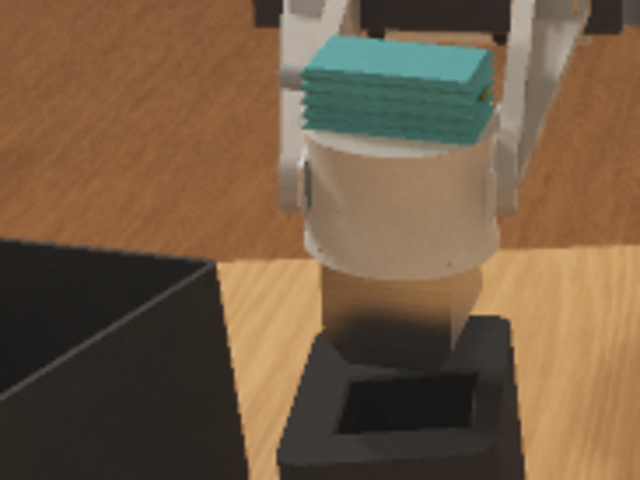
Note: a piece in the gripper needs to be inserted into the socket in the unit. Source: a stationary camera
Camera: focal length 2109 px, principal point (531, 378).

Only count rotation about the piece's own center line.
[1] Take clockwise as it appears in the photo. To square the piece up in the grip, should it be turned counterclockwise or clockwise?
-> Counterclockwise
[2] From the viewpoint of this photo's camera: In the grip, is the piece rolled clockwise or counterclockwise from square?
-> Clockwise
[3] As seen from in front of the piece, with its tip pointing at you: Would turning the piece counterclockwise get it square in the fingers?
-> No
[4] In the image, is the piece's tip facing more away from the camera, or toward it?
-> Away
